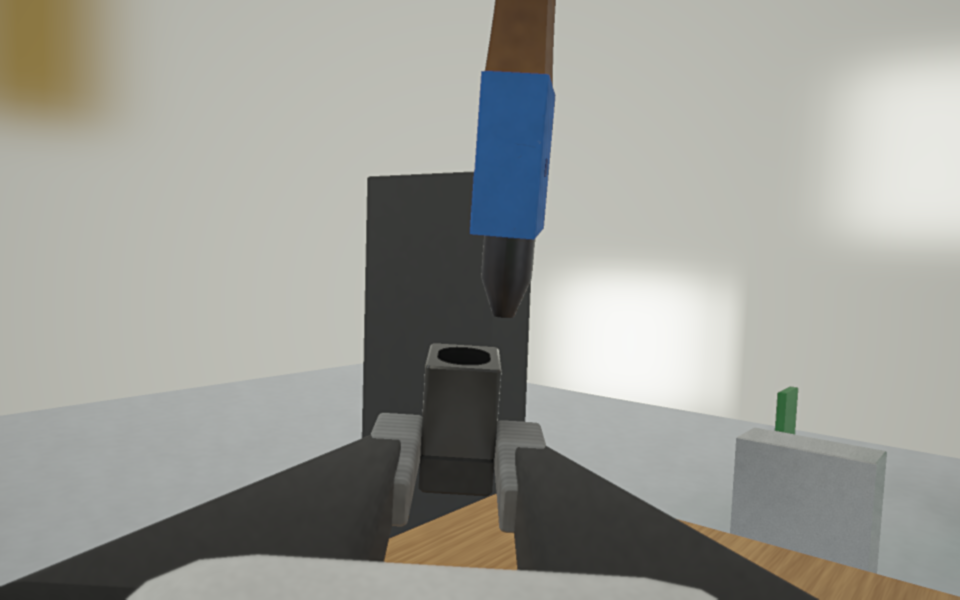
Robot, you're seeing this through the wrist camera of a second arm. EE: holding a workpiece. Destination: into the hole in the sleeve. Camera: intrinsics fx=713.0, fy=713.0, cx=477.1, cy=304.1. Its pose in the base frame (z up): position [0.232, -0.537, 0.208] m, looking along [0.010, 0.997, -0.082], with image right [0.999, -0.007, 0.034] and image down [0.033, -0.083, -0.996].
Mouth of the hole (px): (464, 355)
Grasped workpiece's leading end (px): (503, 315)
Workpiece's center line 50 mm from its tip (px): (526, 29)
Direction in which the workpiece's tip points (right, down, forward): [-0.07, 0.98, 0.18]
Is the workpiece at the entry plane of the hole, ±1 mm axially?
No
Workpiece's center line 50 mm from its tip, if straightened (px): (525, 29)
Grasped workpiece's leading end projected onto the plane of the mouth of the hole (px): (500, 358)
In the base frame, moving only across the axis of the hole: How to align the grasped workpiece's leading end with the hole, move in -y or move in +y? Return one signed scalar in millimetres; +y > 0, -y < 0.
0.0
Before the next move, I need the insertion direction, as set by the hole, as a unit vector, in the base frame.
[-0.03, 0.10, -0.99]
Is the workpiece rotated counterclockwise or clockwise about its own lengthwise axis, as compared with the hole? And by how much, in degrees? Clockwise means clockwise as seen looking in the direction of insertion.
Clockwise, 8.5 degrees
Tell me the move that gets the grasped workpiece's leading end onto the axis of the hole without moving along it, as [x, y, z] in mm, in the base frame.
[-6.8, 0.0, 0.2]
